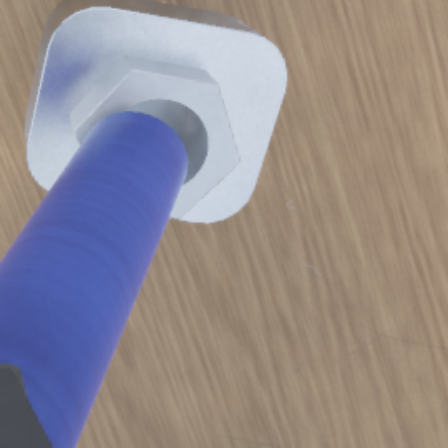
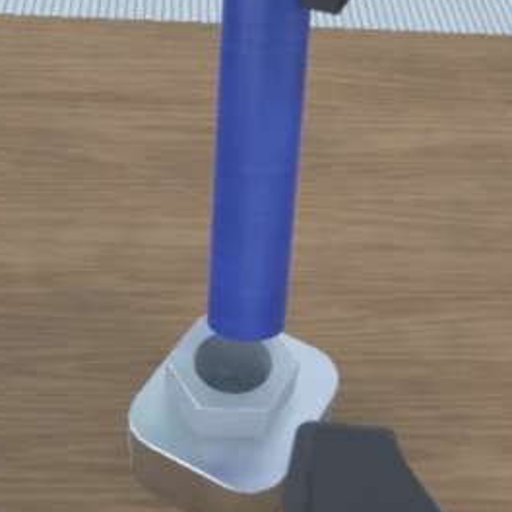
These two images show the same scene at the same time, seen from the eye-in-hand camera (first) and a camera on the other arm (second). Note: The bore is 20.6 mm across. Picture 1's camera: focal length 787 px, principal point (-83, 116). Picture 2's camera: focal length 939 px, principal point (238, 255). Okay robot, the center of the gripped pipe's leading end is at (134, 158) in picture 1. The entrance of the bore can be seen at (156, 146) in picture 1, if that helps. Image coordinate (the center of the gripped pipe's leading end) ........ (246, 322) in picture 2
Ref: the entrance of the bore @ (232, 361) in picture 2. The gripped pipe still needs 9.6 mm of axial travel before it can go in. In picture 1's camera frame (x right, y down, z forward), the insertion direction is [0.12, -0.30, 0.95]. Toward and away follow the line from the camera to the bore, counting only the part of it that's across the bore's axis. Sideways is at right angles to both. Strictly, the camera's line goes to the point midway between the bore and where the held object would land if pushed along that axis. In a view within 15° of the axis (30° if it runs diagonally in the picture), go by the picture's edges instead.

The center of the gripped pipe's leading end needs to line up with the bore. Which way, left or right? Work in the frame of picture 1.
right
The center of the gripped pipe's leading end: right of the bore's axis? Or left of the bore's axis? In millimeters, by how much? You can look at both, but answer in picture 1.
left, 4.9 mm
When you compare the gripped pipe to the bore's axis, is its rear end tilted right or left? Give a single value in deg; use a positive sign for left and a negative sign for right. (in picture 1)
22
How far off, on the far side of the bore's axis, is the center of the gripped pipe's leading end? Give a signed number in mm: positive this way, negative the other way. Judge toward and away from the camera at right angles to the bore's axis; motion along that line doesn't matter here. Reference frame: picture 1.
-3.3
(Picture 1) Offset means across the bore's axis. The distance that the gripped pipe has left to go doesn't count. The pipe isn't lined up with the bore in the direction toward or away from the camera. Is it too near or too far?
Too near
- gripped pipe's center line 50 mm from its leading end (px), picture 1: (52, 309)
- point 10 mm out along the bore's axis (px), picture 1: (165, 164)
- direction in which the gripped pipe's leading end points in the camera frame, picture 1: [0.46, -0.40, 0.80]
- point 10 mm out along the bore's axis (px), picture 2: (235, 337)
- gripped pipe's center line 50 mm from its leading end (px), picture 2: (258, 135)
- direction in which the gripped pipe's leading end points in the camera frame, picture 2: [-0.05, 0.91, 0.40]
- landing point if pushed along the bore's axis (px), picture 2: (243, 346)
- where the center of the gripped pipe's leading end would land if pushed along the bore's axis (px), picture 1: (127, 142)
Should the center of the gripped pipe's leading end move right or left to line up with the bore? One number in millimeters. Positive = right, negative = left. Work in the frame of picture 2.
-2.3
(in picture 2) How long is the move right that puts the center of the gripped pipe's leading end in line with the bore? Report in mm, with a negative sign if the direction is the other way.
-2.3
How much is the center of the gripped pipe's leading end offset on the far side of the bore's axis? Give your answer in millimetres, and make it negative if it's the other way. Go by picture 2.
5.5
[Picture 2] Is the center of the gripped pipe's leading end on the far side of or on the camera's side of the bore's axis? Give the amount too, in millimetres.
far side, 5.5 mm
